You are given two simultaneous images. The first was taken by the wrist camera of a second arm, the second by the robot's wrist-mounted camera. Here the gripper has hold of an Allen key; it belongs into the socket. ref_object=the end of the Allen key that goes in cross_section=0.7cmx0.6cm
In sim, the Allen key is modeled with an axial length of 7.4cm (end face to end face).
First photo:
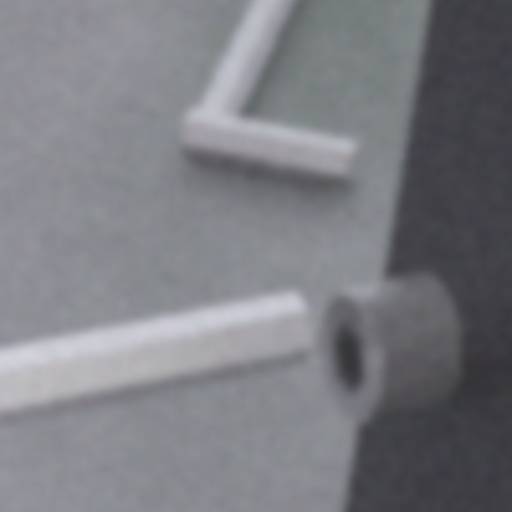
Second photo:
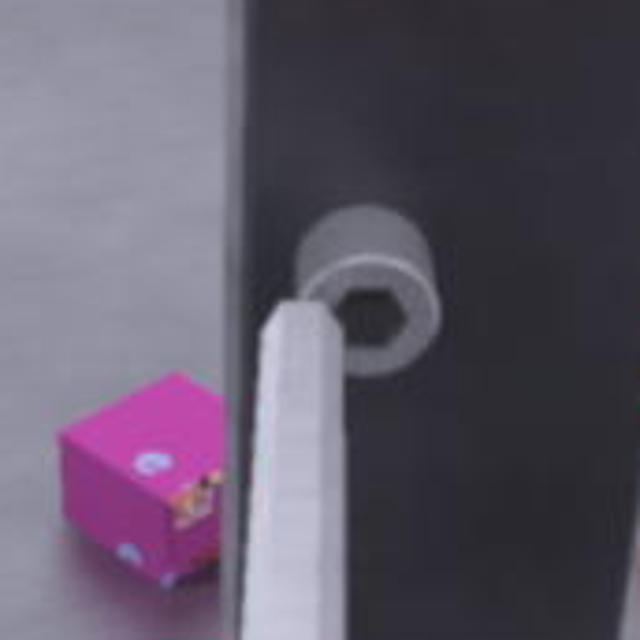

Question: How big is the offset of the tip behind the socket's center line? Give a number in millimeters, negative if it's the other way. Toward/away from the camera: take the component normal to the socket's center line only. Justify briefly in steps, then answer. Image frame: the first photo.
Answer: The first photo: tip at (301, 328), socket at (347, 359)
The second photo: tip at (302, 328), socket at (368, 319)
Let g be the gap along the axis, d the offset away from the first photo's camera, and s the offset downward in the first photo
s ≈ -3.8 mm
In the first photo it looks 4.0 mm out along the axis: 0.89 g + 0.46 d = 4.0
In the second photo it looks -5.7 mm across the axis (right is positive): -0.87 d + 0.5 s = -5.7
Solving: g = 2.2 mm, d = 4.4 mm
Answer: 4.4
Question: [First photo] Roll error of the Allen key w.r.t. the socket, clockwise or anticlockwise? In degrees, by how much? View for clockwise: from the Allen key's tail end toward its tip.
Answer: Anticlockwise, 2°
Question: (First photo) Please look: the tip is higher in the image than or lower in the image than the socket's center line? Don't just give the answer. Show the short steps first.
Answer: Tip at (301, 328), socket at (347, 359)
Gap along the axis ≈ 2.3 mm
Pushed straight in, it lands at (322, 323)
Its miss has a component of 40.8 px toward the top of the picture
Scale that way ≈ 10.6 px/mm
Offset = 40.8 / 10.6 = 3.8 mm
Answer: Higher
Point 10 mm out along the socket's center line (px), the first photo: (259, 380)
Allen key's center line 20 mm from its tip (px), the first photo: (119, 364)
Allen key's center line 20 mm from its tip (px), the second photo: (298, 464)
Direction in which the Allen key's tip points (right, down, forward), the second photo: [0.00, -0.54, 0.84]
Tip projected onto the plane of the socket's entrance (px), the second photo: (302, 314)
